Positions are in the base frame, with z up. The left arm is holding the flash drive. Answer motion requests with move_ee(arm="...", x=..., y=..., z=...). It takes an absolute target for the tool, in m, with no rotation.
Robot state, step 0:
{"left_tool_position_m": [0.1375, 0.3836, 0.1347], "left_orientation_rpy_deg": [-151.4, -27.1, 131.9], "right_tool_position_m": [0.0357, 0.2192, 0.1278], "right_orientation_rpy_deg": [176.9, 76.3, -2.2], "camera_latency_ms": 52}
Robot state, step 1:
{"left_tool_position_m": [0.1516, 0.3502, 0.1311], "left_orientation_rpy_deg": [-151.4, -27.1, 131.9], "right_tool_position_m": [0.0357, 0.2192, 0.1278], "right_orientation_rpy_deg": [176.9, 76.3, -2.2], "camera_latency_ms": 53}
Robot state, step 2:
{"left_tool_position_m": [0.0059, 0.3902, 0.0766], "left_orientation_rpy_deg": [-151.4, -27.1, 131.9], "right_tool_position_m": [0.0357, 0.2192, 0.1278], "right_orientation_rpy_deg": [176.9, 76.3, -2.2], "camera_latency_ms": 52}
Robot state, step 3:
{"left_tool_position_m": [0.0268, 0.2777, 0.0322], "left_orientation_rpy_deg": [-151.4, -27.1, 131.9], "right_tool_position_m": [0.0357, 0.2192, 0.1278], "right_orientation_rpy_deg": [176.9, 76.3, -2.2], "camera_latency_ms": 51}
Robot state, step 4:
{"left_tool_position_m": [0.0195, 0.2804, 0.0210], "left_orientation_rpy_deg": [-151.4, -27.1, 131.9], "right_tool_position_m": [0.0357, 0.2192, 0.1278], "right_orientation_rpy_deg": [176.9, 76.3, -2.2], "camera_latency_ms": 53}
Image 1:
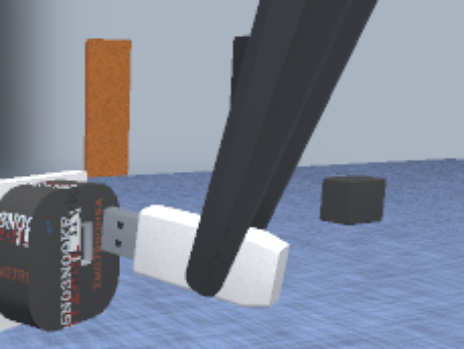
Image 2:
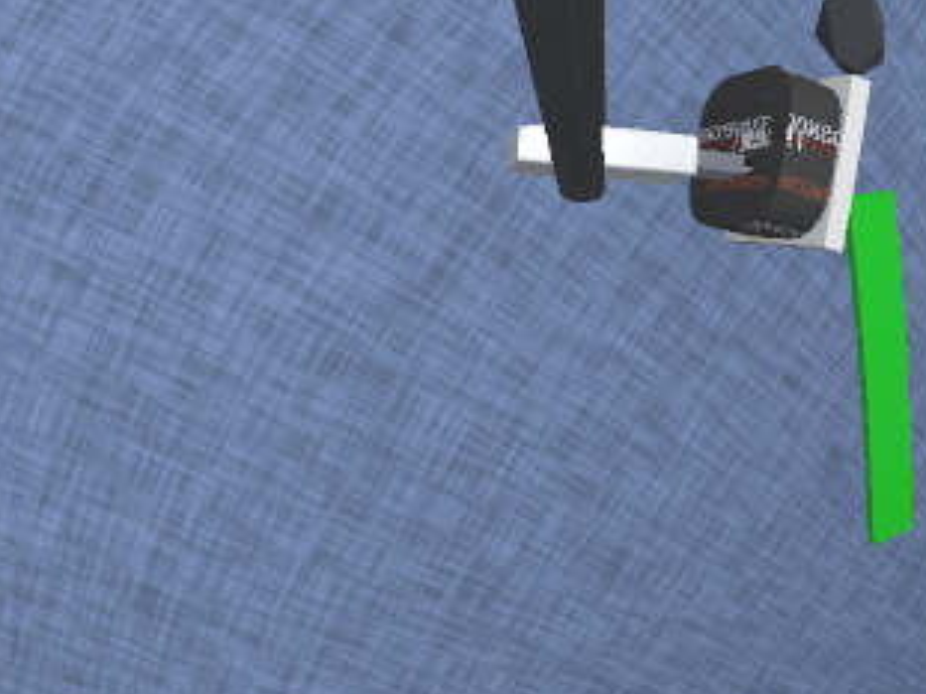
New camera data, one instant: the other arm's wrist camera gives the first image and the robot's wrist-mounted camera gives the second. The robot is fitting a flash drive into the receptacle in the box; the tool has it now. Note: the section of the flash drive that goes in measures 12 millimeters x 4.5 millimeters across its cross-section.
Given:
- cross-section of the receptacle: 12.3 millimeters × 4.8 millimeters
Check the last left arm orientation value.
[-151.4, -27.1, 131.9]

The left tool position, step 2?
[0.0059, 0.3902, 0.0766]
